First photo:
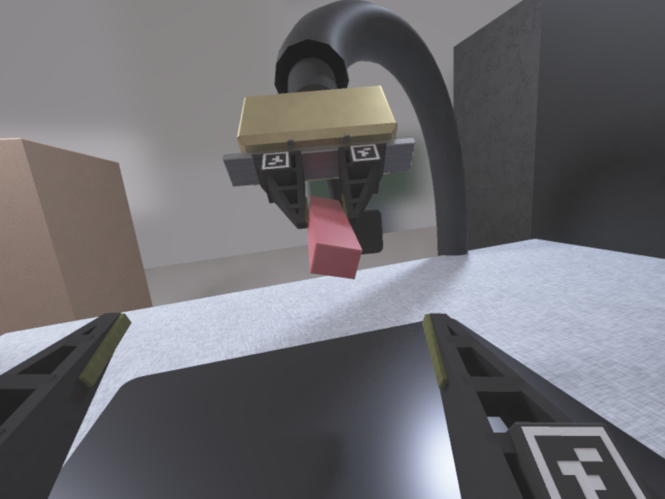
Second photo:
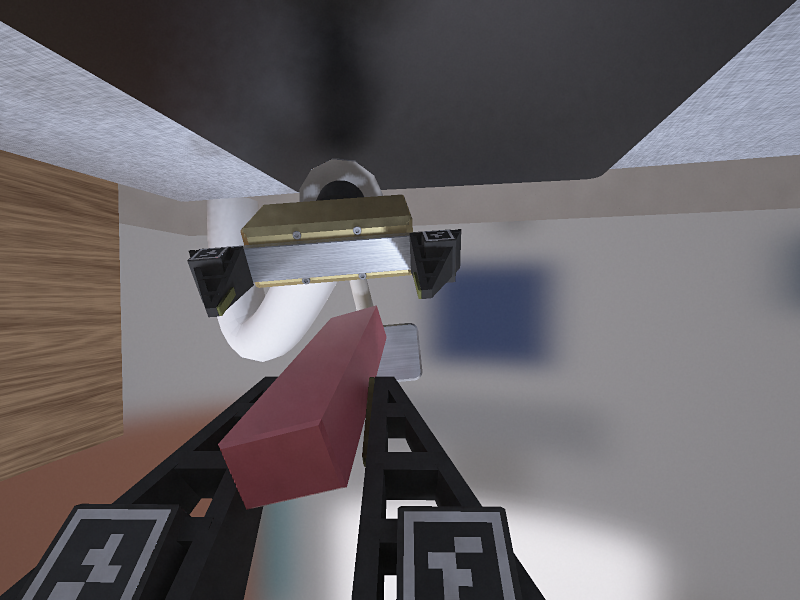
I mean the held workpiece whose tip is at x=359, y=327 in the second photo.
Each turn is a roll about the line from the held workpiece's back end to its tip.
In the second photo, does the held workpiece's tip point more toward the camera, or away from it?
Away
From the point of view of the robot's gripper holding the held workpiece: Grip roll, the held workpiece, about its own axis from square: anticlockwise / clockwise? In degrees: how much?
16 degrees anticlockwise
